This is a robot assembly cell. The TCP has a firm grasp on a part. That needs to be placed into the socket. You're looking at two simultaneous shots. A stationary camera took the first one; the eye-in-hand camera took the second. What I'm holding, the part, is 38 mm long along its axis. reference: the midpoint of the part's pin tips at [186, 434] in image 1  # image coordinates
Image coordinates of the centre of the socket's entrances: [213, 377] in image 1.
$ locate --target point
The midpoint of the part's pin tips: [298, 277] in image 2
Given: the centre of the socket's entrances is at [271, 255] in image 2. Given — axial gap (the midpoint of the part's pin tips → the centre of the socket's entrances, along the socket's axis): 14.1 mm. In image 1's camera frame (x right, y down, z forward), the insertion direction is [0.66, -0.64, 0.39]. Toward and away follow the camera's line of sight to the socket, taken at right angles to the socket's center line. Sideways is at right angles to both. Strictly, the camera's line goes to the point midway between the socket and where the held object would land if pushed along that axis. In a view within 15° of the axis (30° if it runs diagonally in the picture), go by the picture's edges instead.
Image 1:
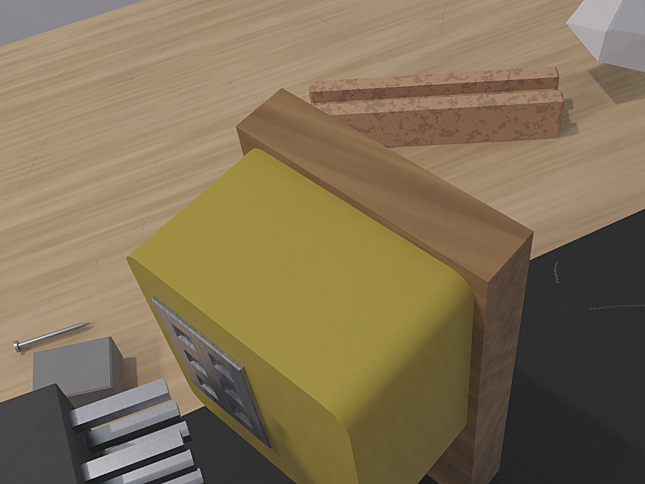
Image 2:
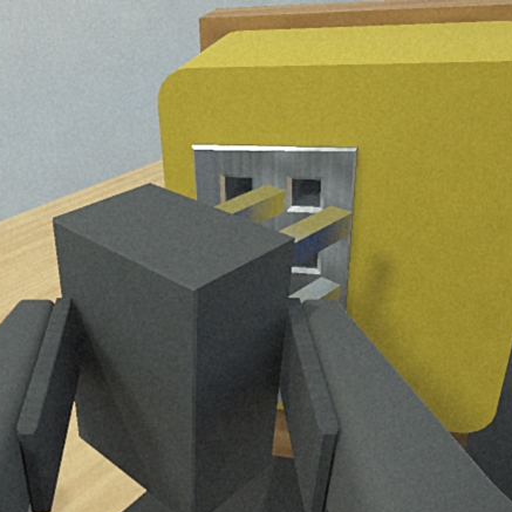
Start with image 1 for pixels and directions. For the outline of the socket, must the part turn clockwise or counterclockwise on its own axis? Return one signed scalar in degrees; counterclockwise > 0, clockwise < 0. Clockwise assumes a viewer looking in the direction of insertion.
5

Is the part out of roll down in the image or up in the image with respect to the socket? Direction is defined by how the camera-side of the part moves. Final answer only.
Down

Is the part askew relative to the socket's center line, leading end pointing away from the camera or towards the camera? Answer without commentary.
Towards

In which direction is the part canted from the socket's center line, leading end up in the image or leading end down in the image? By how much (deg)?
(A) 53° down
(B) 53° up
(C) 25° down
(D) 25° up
C

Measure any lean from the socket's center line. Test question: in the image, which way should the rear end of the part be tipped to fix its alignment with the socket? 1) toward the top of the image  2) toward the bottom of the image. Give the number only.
2

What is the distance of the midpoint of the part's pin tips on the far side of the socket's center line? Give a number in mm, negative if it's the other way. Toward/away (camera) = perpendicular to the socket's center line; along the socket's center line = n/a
-6.2
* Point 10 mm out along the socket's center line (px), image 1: [181, 408]
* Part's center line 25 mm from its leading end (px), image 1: [73, 476]
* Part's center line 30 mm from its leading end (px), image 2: [166, 354]
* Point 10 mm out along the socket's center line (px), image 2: [260, 280]
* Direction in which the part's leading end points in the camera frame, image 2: [0.71, -0.40, 0.58]
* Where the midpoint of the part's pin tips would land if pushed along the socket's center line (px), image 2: [310, 241]
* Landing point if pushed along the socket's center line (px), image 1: [232, 389]

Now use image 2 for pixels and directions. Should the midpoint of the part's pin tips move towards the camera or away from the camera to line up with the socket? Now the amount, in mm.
Away, 5.2 mm

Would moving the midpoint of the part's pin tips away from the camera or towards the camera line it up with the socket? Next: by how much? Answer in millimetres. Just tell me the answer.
Away, 5.2 mm
